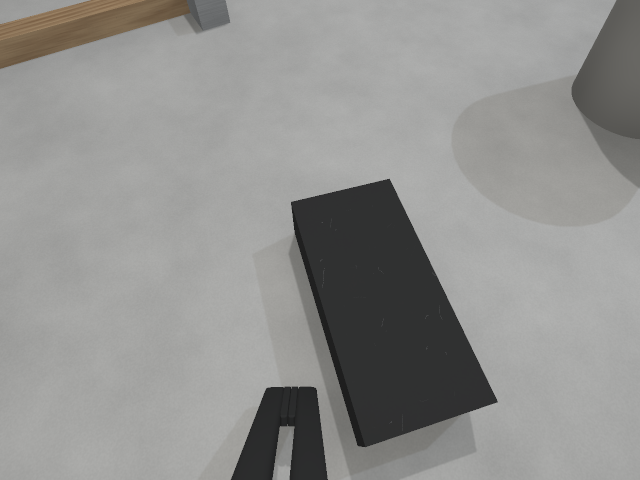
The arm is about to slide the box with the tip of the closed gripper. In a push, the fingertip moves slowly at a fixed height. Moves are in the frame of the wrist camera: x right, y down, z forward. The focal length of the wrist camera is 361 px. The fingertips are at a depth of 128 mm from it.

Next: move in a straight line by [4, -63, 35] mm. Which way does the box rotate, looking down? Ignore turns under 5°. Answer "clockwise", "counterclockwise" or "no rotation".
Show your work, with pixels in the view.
The push goes from [291, 390] to [307, 219].
In the view, it goes mostly up.
The center of mass is at [375, 299].
The push's line passes left of the center of mass.
Pushing up, left of the center of mass, turns it clockwise.
Answer: clockwise
